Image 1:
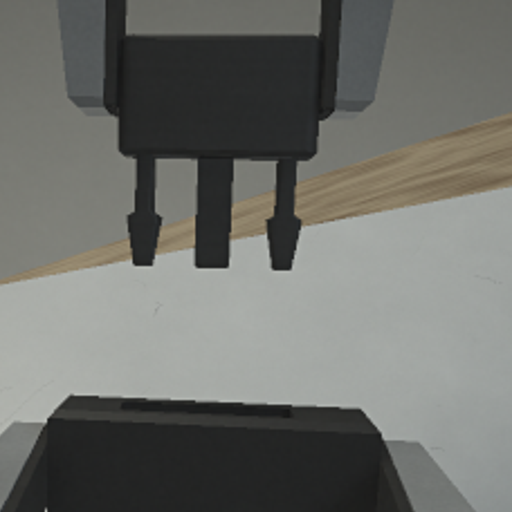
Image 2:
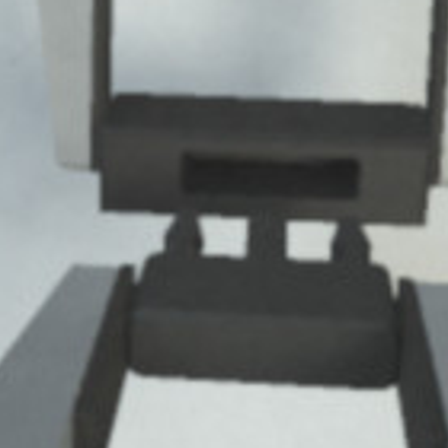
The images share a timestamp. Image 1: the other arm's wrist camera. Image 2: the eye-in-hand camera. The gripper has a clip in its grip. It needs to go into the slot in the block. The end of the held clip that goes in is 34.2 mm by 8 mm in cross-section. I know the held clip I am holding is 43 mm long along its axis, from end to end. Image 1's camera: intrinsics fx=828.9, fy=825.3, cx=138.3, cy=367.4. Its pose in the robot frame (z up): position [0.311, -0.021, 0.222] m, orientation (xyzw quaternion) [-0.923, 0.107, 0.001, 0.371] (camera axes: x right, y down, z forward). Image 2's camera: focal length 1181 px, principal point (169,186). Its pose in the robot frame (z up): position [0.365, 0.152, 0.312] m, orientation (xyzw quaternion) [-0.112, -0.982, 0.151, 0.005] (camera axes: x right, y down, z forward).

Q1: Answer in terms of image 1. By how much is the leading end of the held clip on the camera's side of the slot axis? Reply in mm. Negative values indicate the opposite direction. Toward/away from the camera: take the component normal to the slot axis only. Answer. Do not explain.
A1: 0
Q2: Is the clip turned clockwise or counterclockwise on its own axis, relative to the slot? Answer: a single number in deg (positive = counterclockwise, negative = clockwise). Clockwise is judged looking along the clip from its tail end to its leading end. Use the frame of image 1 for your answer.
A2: 0
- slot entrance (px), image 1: (205,409)
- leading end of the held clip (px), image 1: (211,267)
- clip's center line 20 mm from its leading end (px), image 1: (215,165)
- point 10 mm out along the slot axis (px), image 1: (207,361)
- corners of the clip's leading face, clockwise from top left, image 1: (132,265), (136,264), (288,269), (291,270)
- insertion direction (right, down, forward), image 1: [-0.03, 0.99, 0.16]
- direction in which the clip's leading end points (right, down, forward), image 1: [-0.03, 0.99, 0.16]
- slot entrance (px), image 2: (269,176)
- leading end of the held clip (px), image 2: (267,233)
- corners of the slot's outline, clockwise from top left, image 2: (180,150), (362,158), (358,201), (179,193)
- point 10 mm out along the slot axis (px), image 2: (268,194)
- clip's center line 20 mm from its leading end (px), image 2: (265,282)
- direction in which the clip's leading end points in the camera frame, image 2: [0.09, -0.35, 0.93]
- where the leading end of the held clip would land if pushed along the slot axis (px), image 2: (269,176)
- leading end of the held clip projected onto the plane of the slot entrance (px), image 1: (205,409)
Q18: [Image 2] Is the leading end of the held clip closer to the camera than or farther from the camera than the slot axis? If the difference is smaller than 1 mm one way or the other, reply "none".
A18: none
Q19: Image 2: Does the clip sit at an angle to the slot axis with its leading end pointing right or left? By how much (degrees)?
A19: 0°
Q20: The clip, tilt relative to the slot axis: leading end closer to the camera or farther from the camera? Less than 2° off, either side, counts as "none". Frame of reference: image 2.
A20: none
